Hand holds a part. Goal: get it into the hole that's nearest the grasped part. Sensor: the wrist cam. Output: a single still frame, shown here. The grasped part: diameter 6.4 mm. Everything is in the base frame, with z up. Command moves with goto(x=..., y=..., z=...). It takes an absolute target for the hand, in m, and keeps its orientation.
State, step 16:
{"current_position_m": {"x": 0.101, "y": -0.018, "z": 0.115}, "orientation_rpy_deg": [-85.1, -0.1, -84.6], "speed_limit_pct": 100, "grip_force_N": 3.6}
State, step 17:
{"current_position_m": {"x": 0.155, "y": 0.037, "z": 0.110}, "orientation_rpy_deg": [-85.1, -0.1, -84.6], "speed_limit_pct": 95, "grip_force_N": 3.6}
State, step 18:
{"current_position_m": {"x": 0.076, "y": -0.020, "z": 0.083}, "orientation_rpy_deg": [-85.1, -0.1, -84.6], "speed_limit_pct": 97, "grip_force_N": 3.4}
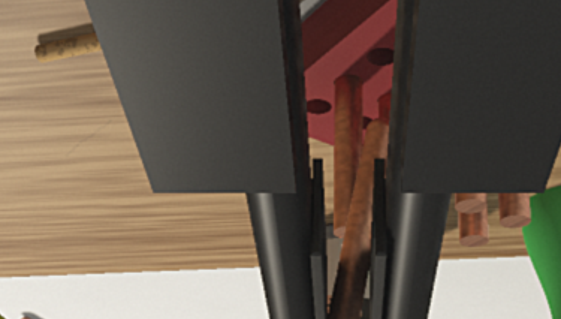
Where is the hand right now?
{"x": 0.076, "y": -0.020, "z": 0.083}

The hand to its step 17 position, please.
goto(x=0.155, y=0.037, z=0.110)

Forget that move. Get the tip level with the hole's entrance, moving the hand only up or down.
goto(x=0.076, y=-0.020, z=0.068)

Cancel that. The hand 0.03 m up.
goto(x=0.076, y=-0.020, z=0.113)
